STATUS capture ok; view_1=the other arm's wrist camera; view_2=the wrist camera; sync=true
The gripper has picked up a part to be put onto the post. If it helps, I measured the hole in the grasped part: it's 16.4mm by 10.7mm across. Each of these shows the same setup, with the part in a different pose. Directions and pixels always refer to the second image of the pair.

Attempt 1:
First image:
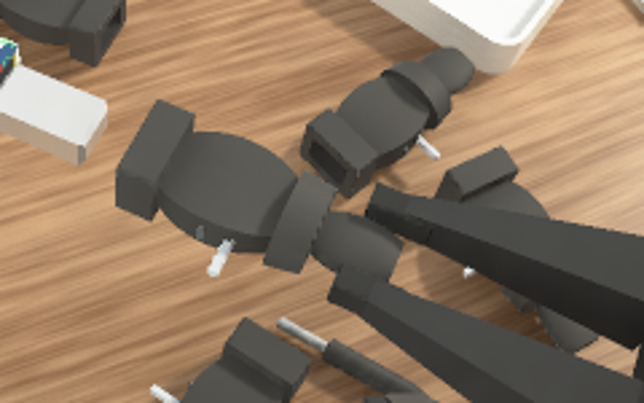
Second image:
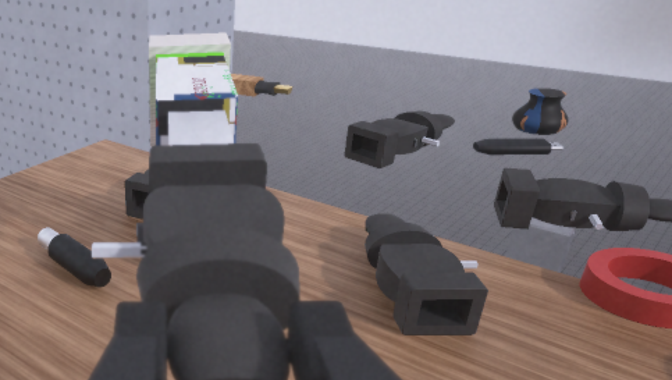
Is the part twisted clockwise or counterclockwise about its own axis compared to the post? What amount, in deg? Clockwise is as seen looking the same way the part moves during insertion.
0 degrees
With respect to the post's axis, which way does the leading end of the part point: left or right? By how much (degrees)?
0 degrees
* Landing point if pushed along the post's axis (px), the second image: (201, 165)
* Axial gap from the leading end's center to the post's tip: 11.6 mm

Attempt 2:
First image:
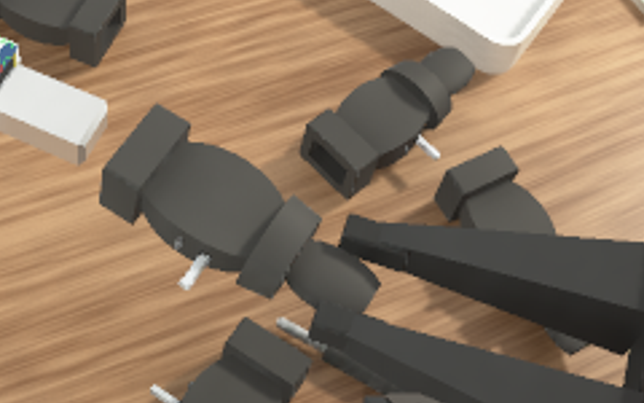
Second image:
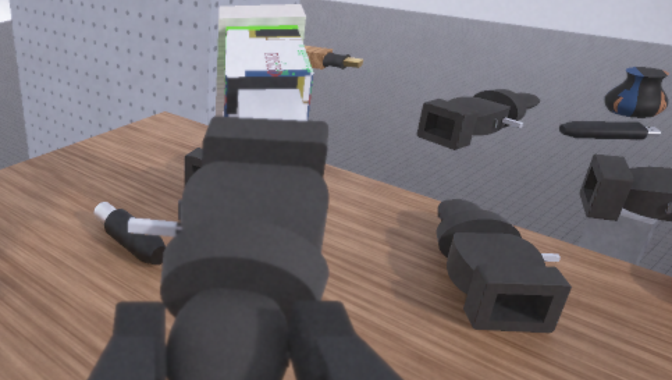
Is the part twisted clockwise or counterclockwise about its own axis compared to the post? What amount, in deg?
0 degrees
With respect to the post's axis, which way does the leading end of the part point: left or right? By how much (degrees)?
Right, 8 degrees
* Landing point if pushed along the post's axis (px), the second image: (263, 141)
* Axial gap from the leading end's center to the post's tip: 10.0 mm

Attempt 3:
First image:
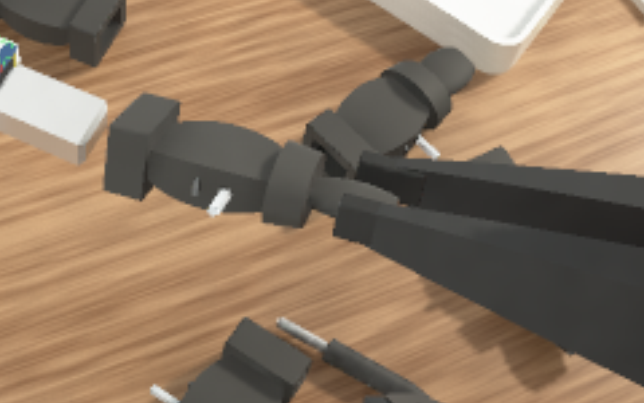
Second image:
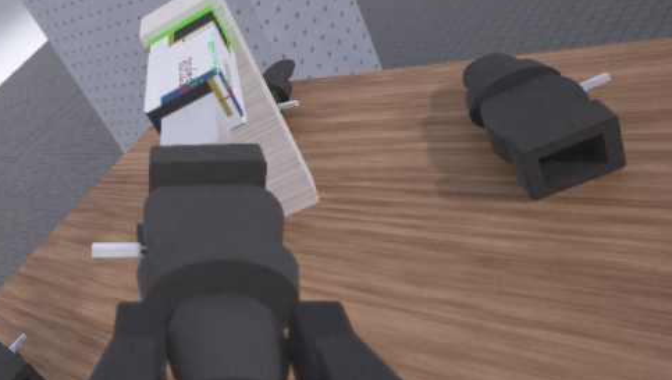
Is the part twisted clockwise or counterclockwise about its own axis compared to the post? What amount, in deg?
Clockwise, 29 degrees
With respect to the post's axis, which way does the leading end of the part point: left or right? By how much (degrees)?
Left, 2 degrees
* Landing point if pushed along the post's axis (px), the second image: (202, 168)
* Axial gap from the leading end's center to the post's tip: 7.0 mm

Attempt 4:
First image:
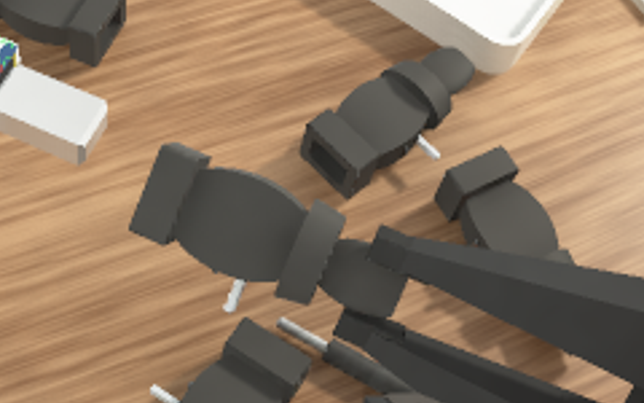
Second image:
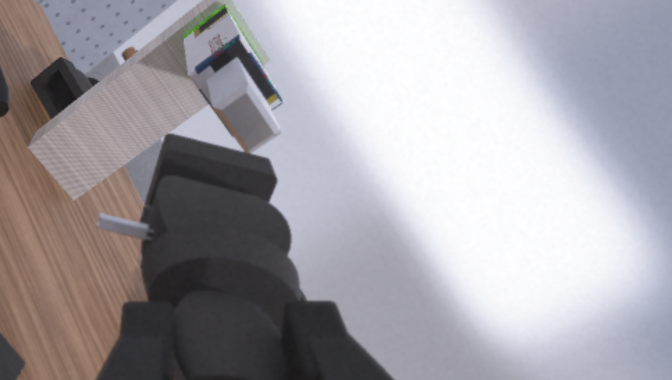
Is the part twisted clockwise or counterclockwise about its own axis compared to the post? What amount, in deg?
Counterclockwise, 38 degrees
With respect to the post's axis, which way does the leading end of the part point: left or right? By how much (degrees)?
0 degrees
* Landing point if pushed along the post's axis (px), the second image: (202, 158)
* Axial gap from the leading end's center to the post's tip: 16.4 mm

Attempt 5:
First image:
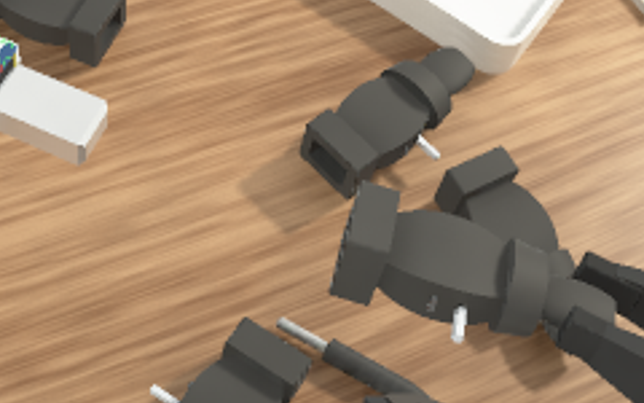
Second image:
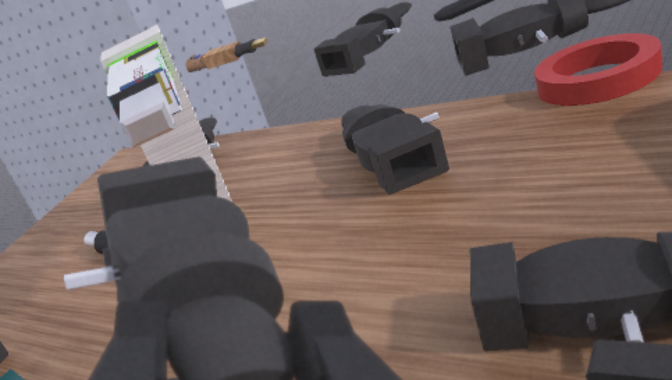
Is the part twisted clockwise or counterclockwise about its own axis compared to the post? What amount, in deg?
Clockwise, 17 degrees
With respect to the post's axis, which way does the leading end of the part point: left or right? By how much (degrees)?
Left, 7 degrees
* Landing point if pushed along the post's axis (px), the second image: (144, 119)
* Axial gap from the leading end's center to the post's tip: 69.6 mm
